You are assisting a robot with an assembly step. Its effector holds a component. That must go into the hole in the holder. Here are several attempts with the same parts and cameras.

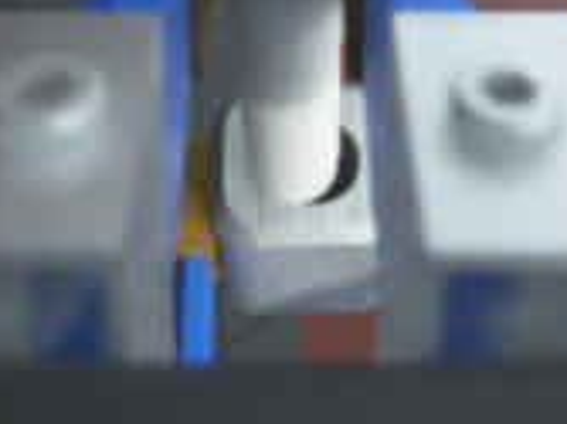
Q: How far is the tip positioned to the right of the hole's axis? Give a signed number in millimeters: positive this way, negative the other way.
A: -3
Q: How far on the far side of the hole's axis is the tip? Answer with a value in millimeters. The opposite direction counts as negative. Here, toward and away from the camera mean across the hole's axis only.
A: 0

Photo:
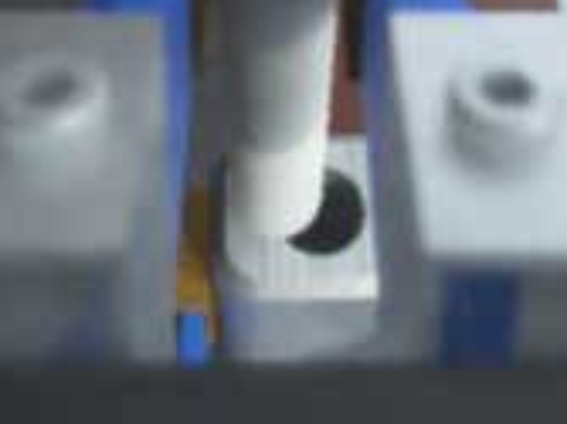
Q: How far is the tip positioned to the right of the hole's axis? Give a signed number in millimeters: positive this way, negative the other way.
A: -6
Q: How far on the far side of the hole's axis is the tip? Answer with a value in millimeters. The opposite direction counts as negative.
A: 1

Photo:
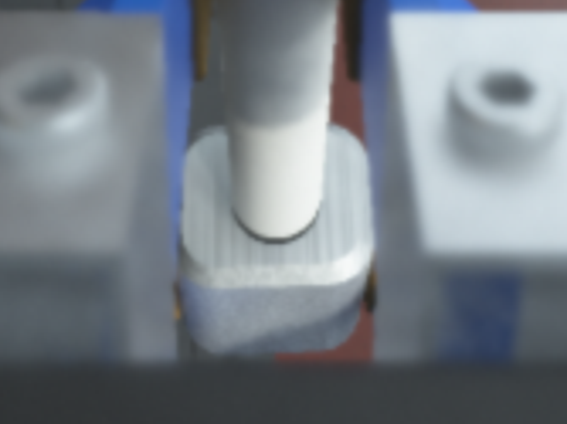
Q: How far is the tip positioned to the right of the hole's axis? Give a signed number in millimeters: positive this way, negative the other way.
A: 0
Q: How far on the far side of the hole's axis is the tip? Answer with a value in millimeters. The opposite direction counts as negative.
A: 0

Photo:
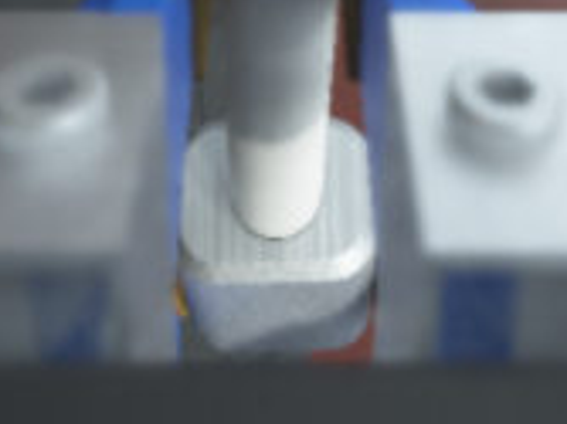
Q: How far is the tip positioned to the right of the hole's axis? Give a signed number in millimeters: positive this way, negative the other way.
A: 0
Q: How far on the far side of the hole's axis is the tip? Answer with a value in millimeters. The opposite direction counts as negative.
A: 0

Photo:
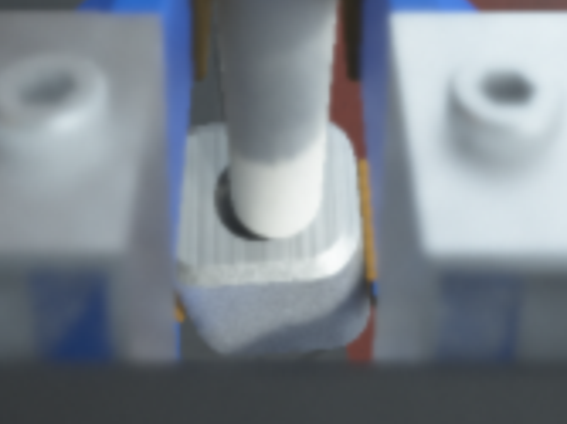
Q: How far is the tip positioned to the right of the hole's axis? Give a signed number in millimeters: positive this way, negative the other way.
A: 2
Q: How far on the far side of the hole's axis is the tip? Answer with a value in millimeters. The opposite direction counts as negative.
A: -1

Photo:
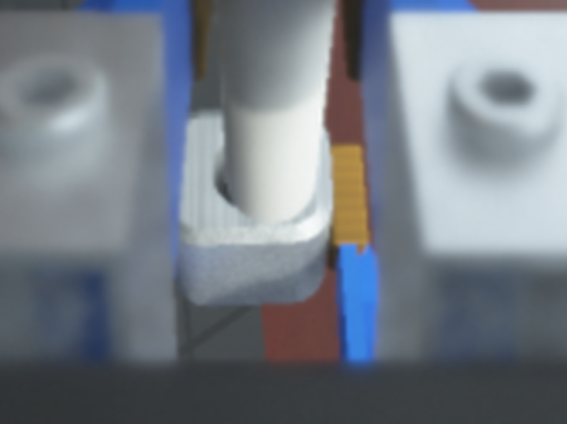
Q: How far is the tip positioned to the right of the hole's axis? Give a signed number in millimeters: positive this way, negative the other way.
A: 3
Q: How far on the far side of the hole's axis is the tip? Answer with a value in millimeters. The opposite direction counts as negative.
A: -11

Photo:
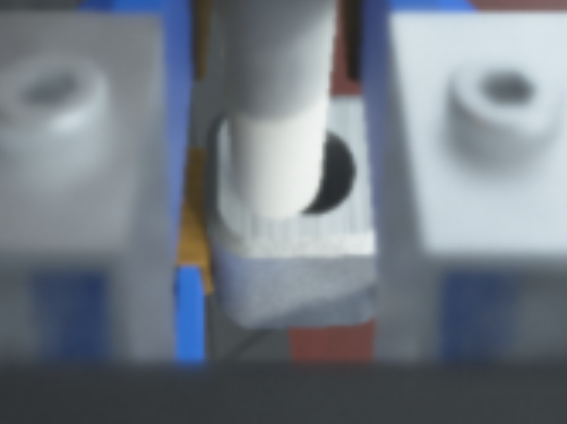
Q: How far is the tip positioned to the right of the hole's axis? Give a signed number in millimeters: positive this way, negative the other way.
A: -4
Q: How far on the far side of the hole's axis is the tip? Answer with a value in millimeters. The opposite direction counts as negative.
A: -1

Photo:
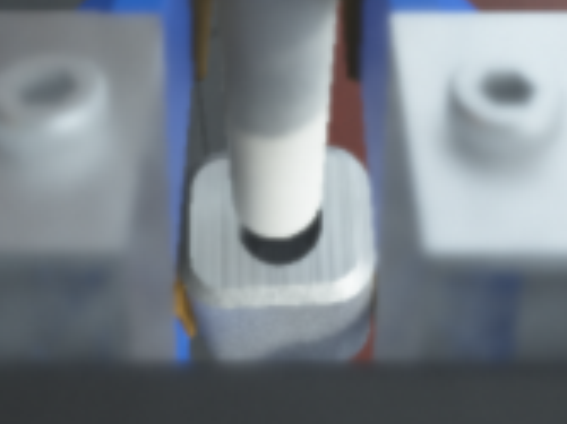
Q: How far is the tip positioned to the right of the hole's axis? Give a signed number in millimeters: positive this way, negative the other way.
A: 0
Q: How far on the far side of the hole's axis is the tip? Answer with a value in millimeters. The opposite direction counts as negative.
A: 0
